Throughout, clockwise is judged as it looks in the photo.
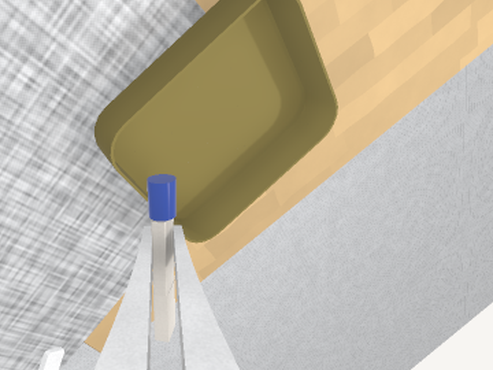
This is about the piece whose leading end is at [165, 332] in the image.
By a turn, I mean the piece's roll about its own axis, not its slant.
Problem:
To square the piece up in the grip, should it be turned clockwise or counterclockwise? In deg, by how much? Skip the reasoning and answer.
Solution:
counterclockwise, 15 degrees
